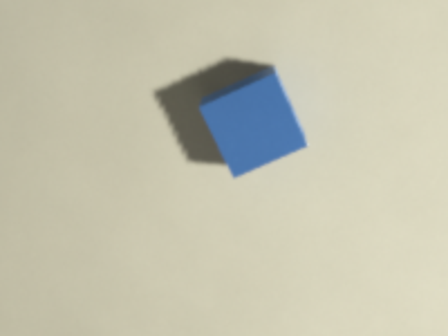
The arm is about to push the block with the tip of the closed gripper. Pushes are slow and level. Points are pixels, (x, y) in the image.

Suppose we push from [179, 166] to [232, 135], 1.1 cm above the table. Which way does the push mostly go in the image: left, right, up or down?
right

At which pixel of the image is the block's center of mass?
[254, 121]

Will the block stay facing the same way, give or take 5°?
Yes
